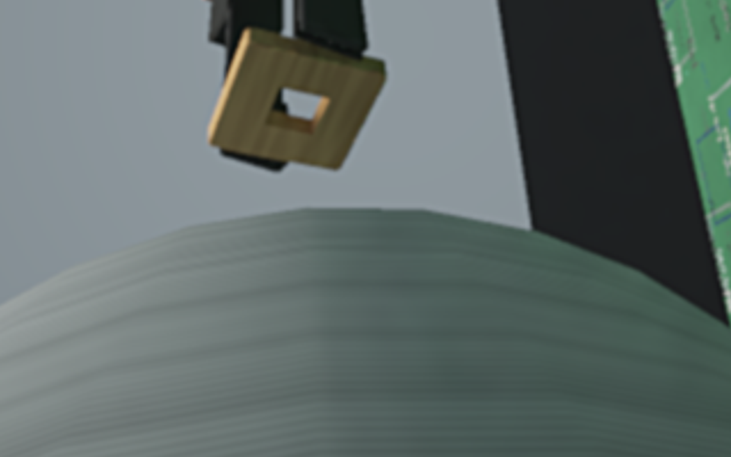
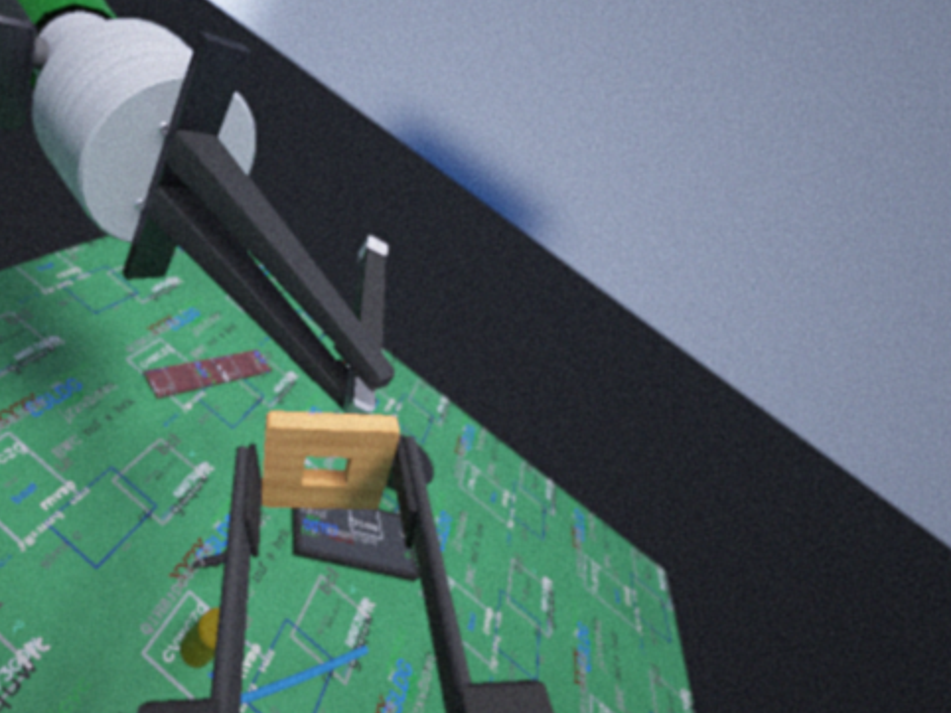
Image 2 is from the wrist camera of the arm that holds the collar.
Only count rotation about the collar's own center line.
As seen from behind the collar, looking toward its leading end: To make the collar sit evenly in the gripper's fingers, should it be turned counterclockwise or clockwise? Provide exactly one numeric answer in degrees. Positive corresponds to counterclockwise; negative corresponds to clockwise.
8.3
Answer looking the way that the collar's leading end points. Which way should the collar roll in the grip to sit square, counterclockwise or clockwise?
Counterclockwise
